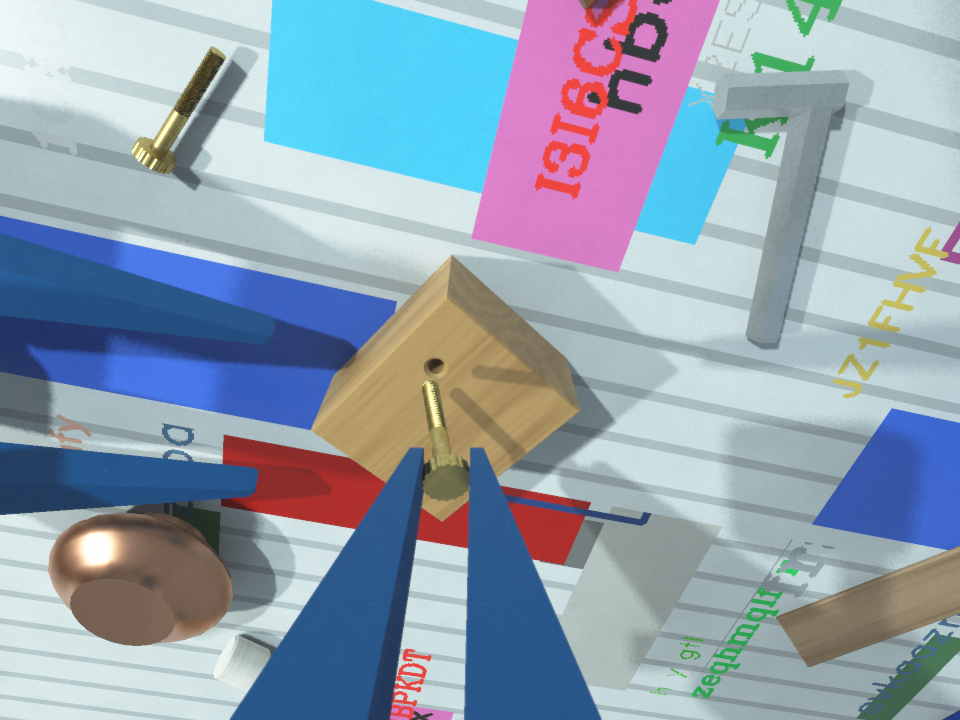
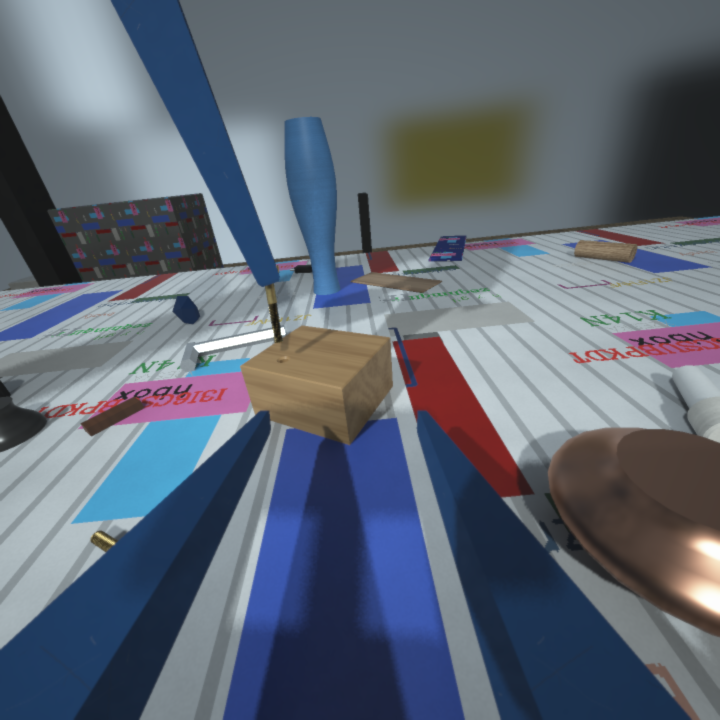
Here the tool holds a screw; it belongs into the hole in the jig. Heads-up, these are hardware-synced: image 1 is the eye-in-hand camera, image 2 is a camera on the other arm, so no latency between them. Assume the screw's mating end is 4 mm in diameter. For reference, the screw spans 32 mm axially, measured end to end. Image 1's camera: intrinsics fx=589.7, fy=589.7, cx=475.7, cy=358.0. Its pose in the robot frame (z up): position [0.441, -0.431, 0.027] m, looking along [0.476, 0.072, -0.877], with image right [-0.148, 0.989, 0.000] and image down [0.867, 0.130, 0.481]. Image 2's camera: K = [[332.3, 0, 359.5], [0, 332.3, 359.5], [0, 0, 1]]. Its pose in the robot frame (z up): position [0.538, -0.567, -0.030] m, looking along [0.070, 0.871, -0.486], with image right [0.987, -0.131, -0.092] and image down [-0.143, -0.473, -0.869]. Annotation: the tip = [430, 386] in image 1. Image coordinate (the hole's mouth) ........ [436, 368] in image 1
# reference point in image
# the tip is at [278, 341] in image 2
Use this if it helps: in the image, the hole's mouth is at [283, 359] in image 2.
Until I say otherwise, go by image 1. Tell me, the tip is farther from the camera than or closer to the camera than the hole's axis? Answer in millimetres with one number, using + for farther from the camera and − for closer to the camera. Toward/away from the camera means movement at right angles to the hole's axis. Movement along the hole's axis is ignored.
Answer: -0.2
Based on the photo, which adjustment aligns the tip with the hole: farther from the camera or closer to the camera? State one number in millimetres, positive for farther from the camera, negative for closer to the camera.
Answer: +0.2
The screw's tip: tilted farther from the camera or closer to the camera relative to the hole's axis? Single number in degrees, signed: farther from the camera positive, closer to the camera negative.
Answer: -2
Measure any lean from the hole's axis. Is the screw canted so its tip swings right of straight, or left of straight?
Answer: Left
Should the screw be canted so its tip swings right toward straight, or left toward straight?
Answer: Right
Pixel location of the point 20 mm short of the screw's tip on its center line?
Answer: [439, 441]
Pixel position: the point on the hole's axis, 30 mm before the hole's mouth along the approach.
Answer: [427, 440]
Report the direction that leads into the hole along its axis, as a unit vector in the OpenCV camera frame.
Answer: [0.00, -0.48, 0.88]
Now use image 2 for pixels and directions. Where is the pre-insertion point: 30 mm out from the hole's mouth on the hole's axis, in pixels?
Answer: [268, 296]
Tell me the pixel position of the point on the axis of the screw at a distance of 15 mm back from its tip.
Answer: [273, 308]
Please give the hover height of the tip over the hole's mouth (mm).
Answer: 9.4
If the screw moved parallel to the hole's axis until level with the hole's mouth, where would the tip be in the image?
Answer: [283, 360]
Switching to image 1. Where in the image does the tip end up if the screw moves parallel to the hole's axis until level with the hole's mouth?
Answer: [432, 367]
